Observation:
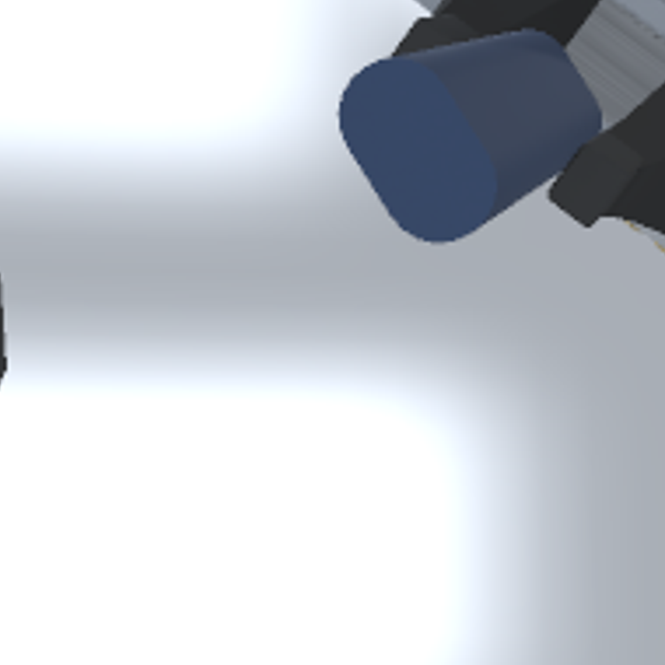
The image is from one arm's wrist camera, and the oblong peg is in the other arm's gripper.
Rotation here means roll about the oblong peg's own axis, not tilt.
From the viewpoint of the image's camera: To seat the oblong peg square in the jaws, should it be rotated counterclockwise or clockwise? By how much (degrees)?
21 deg counterclockwise

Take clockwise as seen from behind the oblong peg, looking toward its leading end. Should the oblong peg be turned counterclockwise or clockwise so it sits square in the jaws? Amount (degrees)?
21 deg clockwise

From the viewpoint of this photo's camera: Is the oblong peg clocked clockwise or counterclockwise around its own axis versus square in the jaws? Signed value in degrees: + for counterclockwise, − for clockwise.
-21

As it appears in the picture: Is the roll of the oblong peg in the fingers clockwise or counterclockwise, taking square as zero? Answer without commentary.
clockwise
